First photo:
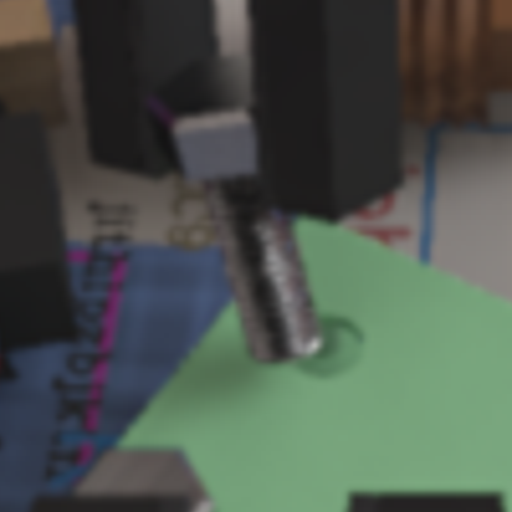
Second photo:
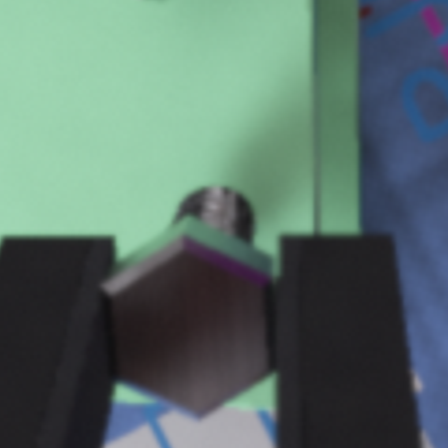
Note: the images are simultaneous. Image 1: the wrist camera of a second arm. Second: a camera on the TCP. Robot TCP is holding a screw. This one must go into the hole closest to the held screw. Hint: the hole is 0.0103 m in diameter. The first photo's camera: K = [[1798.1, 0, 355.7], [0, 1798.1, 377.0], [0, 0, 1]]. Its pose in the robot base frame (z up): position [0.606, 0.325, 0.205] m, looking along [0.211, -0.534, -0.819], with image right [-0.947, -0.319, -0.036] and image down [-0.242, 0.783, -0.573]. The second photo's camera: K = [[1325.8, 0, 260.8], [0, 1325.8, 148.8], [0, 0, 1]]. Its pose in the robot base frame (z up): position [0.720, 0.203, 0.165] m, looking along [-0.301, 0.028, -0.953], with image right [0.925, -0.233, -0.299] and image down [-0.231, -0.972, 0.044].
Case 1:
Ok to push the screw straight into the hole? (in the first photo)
No. Swing the screw's rear end 6.8° right and 16.9° toward the camera, pivoting on its tip. Shift the screw 5.2 mm right and 1.2 mm away from the camera. Then push it straight in.
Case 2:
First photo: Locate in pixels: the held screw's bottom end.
(285, 343)
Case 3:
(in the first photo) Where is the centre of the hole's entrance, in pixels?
(325, 346)
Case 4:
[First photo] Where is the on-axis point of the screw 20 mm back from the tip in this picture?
(252, 216)
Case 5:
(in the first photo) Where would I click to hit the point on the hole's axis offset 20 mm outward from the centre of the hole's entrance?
(317, 250)
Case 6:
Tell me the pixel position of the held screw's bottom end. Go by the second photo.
(214, 224)
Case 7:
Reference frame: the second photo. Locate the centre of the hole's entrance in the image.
(197, 254)
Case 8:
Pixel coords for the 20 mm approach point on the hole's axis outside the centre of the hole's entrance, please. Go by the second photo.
(133, 277)
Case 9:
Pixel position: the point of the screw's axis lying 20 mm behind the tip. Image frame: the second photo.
(203, 272)
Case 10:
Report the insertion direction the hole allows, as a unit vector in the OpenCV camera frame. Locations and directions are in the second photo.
[0.30, -0.04, 0.95]
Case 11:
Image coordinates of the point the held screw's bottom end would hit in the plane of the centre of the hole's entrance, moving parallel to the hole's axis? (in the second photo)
(223, 221)
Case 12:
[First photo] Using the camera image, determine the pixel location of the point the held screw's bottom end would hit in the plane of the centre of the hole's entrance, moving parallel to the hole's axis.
(286, 357)
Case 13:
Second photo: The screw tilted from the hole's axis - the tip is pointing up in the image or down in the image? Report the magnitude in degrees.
up, 13.4°
